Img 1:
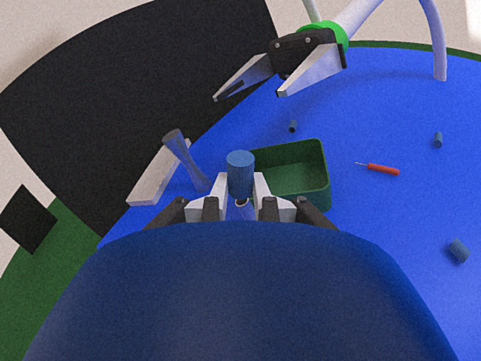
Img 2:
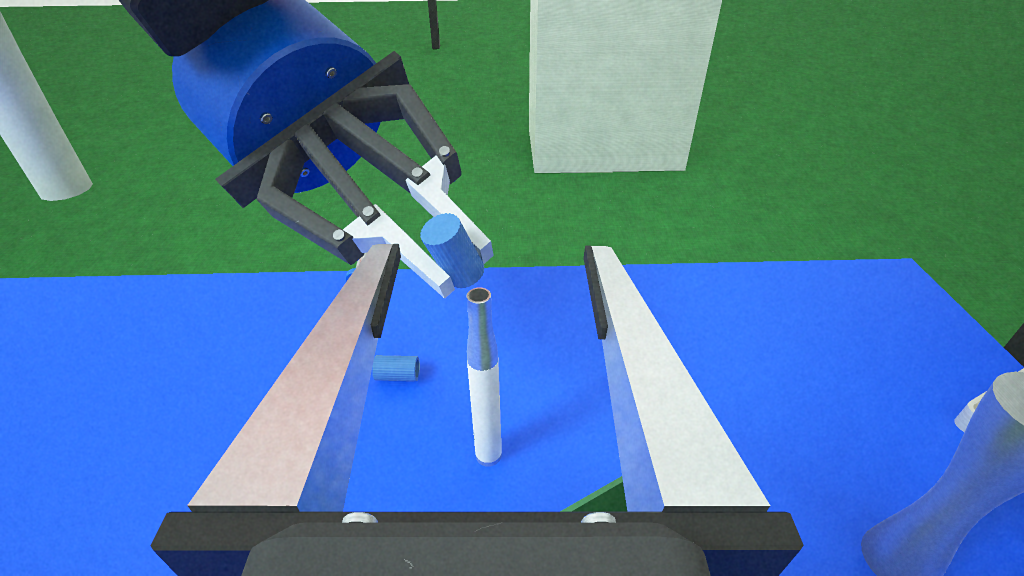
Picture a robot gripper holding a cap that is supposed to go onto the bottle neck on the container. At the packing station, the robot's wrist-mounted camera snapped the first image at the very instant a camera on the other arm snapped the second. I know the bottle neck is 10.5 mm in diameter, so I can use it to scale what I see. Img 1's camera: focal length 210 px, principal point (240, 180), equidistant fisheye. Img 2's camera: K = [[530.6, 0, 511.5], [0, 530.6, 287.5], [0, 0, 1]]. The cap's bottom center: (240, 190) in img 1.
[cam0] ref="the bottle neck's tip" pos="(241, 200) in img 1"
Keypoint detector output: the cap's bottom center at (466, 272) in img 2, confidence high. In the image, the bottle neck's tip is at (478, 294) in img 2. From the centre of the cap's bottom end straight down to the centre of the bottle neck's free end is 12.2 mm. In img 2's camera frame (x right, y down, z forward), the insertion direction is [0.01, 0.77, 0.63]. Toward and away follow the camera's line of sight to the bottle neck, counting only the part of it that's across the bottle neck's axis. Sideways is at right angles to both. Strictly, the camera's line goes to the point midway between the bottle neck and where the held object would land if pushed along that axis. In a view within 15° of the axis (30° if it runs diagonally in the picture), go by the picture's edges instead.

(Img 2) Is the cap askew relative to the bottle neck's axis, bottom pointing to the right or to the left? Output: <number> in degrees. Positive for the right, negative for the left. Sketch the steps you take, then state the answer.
Bottom at (466, 272)
20 mm back along its center line: (447, 240)
If it were straight, that would be at (462, 231)
The difference has a component of 16.1 px to the left
At about 2.61 px/mm, that's 16.1 / 2.61 = 6.2 mm
Its tail end leans asin(6.2 / 20) = 18° that way, so its bottom points to the right
Final answer: 18

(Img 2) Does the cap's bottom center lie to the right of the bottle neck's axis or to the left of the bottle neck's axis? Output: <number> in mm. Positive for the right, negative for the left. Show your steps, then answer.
Bottom at (466, 272), bottle neck at (478, 294)
Gap along the axis ≈ 12.2 mm
Pushed straight on, it lands at (467, 295)
Its miss has a component of 10.9 px to the left
Scale that way ≈ 2.36 px/mm
Offset = 10.9 / 2.36 = 4.6 mm
Final answer: -4.6

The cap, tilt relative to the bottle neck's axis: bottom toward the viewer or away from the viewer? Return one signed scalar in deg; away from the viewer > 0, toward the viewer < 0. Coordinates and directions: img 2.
11
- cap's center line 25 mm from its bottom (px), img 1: (240, 160)
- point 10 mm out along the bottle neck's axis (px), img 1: (236, 191)
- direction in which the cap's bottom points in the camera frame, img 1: [0.00, 0.72, 0.69]
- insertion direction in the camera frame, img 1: [0.35, 0.69, 0.63]
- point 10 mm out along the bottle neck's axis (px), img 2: (477, 276)
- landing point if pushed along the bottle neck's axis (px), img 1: (246, 202)

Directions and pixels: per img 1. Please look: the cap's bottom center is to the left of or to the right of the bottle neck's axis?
right

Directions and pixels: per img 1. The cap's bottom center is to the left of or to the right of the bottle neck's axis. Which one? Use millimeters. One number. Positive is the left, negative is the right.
-2.6
